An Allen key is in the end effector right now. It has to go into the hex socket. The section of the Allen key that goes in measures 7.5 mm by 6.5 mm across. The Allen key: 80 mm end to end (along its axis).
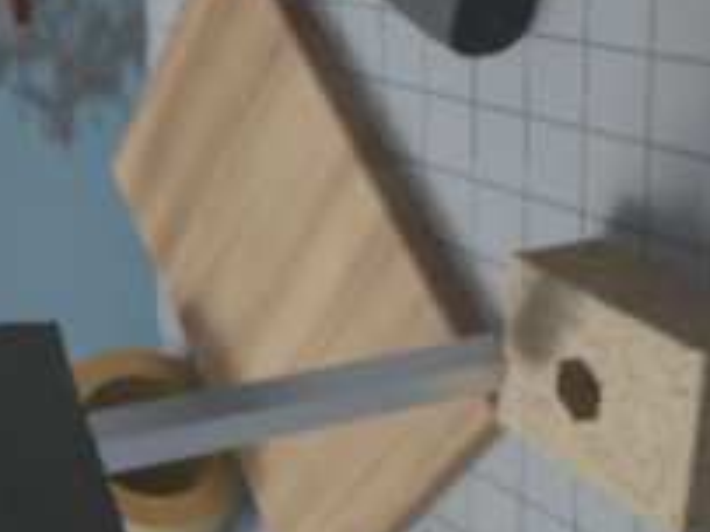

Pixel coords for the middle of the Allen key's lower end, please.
(492, 362)
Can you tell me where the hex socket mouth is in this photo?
(578, 390)
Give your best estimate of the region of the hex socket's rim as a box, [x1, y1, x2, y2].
[555, 357, 601, 422]
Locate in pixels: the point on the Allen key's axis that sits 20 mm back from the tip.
(340, 393)
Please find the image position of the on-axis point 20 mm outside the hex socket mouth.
(422, 423)
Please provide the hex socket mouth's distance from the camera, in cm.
19.4 cm
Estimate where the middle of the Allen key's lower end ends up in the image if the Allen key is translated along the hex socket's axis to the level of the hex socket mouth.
(521, 356)
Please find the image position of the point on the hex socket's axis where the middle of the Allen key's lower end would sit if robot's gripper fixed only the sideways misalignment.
(548, 396)
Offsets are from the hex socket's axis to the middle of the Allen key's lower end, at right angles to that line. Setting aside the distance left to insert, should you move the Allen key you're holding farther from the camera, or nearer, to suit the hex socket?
Nearer
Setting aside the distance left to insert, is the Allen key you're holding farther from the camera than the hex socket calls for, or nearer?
Farther
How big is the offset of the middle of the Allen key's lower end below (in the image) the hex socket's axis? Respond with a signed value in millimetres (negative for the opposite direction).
-4.9
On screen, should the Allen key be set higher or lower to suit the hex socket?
lower
